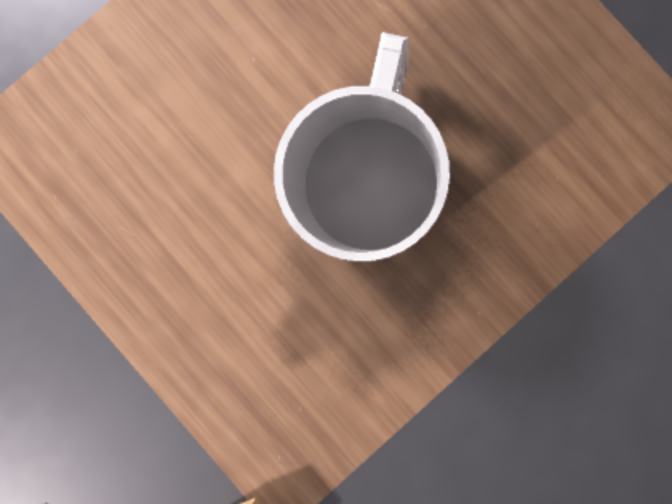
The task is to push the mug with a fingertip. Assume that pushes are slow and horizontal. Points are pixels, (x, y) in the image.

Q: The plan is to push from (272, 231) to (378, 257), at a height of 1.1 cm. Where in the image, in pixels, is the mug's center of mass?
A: (370, 168)

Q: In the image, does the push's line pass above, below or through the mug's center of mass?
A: Below it

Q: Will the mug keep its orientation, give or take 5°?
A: No.
